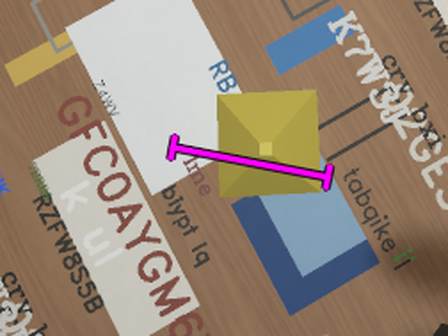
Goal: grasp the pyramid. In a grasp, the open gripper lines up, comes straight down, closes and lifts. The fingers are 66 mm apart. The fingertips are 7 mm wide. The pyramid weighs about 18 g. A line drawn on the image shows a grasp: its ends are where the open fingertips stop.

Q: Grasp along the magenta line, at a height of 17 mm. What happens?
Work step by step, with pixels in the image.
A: Open fingertips: [172, 147] and [327, 177]
Way in: clear.
The fingers overlap it by 9 mm from their tips.
They meet a corner or a slope.
That's too steep for friction to hold.
Answer: It slips out of the fingers as they lift.
